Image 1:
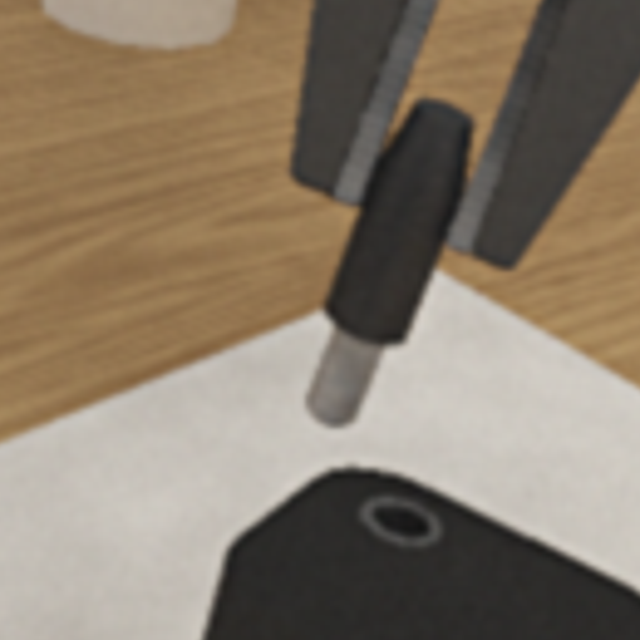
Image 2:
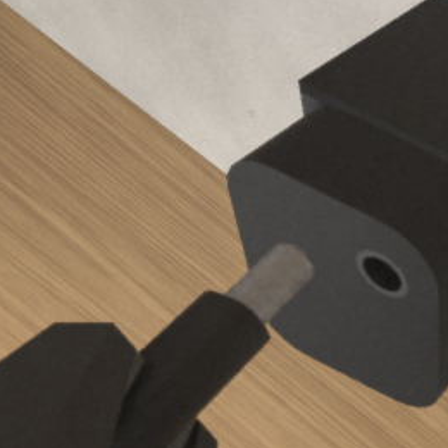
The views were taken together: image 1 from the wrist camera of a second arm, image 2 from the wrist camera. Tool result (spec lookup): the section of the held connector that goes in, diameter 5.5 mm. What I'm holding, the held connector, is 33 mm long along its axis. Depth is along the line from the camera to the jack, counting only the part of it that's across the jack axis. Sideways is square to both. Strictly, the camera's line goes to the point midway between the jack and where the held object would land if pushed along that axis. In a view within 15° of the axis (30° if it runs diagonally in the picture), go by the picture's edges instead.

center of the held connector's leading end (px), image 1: [327, 417]
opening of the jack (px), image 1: [401, 521]
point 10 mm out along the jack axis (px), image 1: [428, 436]
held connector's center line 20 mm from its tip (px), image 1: [397, 239]
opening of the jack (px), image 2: [382, 274]
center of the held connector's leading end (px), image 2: [299, 255]
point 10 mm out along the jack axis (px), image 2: [334, 319]
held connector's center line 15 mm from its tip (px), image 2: [211, 342]
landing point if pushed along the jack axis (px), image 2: [349, 213]
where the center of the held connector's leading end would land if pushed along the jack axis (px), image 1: [304, 498]
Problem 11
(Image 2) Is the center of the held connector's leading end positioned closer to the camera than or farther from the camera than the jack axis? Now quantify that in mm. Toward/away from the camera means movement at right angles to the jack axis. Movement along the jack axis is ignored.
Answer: 5.4 mm closer
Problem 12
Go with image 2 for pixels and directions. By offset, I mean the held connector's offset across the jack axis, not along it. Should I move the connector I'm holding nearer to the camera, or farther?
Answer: I should move it farther.
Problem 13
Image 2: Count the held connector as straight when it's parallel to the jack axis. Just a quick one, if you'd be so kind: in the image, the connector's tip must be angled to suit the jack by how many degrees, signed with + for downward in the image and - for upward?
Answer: +4°
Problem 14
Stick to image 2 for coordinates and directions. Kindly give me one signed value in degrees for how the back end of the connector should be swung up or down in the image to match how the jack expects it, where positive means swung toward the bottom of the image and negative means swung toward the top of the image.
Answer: -4°
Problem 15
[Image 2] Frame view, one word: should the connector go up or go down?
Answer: down
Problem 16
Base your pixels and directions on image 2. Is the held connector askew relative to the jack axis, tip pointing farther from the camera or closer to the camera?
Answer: closer
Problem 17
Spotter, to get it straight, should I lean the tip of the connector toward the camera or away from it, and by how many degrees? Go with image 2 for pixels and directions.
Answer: Away from the camera, 4°
